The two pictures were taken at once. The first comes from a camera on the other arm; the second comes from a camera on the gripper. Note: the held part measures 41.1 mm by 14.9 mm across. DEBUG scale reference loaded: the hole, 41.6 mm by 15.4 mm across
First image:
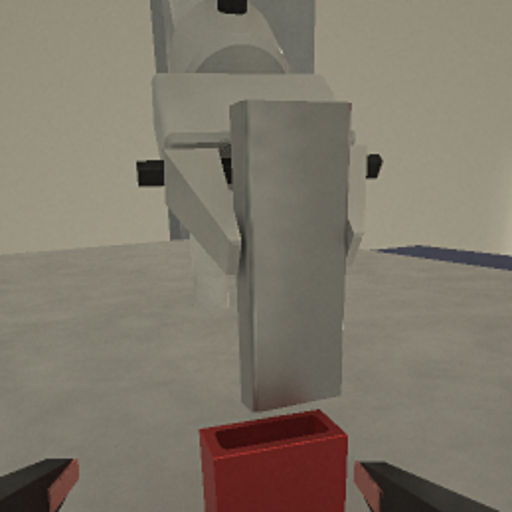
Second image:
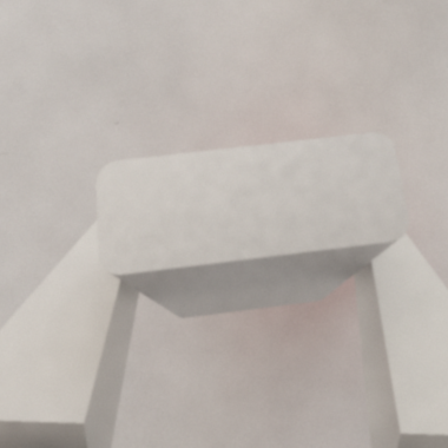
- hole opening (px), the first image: (271,431)
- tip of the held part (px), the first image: (291,397)
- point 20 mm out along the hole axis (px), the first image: (270,381)
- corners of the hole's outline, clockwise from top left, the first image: (212,431), (314,414), (332,431), (222,450)
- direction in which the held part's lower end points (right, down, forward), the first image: [0.04, 0.93, 0.36]
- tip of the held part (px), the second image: (248,279)
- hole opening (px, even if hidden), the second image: (306,196)
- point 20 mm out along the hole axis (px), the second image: (311,181)
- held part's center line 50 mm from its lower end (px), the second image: (249,256)
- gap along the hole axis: 0.2 cm
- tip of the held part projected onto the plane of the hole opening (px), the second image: (248,280)
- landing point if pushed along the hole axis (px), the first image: (291,402)

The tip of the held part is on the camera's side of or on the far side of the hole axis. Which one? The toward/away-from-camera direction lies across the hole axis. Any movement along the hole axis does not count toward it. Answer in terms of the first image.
far side

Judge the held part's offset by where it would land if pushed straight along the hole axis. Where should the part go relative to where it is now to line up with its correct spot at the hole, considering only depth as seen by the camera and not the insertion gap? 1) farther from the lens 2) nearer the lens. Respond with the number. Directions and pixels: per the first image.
2

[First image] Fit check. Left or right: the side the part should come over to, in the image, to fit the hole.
Left

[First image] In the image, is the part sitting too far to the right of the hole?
Yes

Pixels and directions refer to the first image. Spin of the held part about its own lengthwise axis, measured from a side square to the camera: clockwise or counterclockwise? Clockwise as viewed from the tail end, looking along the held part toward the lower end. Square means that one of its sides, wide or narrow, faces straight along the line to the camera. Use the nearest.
counterclockwise

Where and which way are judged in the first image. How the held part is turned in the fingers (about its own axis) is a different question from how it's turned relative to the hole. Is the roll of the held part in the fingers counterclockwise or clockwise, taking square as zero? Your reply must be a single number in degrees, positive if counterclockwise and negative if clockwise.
9

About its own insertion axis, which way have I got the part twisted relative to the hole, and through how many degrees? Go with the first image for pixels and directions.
Counterclockwise, through 5 degrees.

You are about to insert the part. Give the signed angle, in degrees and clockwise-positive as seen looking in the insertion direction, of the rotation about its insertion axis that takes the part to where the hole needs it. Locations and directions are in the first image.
+5°

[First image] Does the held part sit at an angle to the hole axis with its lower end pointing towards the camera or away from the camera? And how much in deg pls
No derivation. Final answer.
0°

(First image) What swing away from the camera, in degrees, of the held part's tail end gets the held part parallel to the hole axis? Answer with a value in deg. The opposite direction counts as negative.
0
